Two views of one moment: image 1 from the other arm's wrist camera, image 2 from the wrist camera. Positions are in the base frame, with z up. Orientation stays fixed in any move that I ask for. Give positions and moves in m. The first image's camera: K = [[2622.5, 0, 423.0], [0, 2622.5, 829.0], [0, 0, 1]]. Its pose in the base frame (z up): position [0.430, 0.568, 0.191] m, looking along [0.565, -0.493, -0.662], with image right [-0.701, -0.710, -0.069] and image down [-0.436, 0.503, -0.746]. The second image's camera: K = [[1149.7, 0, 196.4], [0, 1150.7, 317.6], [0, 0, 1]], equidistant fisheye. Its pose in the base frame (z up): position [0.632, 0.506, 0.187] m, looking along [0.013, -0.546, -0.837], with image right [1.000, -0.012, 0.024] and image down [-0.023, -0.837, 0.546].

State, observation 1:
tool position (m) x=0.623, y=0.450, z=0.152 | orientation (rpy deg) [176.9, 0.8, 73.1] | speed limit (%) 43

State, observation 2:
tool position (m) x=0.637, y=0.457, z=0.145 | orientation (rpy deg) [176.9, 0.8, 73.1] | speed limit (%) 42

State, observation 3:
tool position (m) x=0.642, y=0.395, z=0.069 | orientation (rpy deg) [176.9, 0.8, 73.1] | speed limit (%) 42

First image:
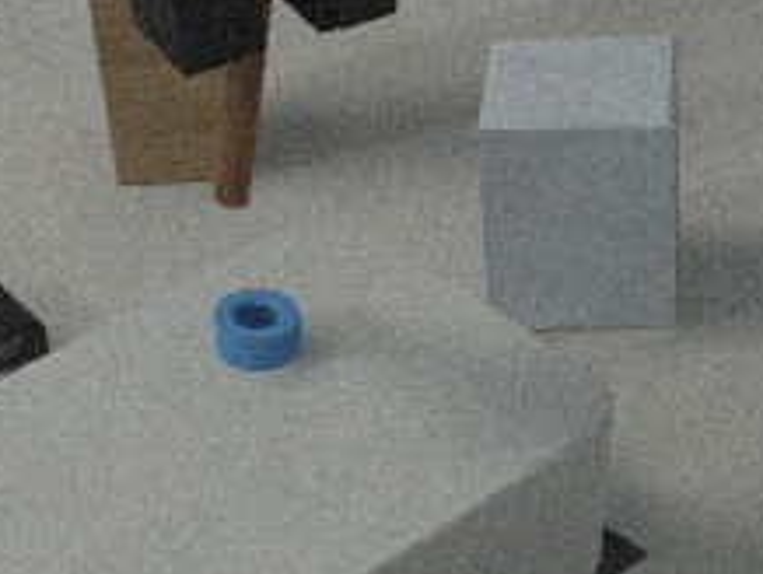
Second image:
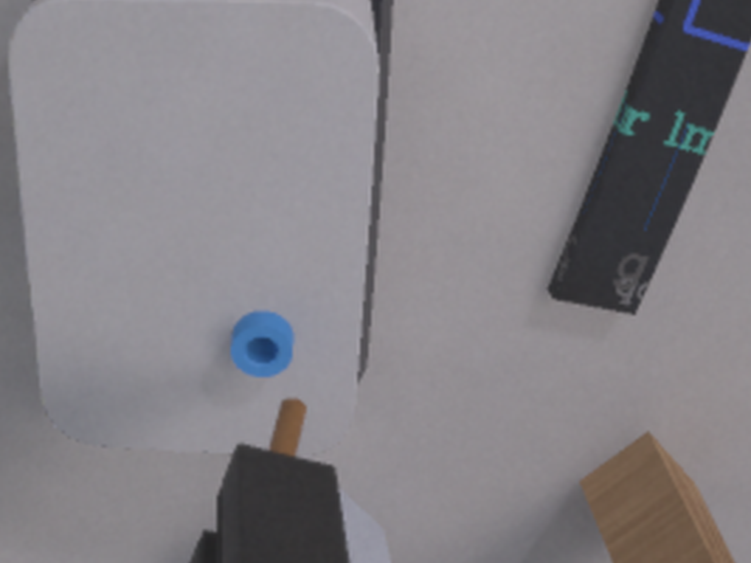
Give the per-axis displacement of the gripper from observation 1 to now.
x=0.019, y=-0.055, z=-0.083
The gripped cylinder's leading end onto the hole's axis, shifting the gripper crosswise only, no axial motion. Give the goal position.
x=0.636, y=0.397, z=0.068
